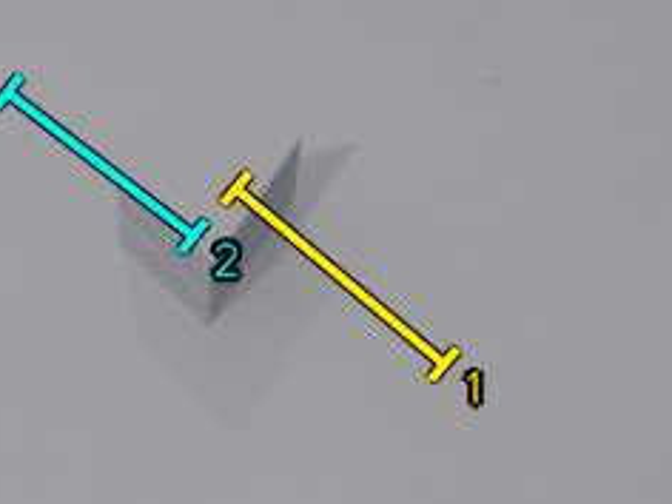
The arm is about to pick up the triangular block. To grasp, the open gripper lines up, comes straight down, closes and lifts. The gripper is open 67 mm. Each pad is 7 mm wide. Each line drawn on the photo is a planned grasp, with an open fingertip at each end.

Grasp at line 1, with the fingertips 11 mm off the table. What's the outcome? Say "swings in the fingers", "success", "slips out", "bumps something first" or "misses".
bumps something first
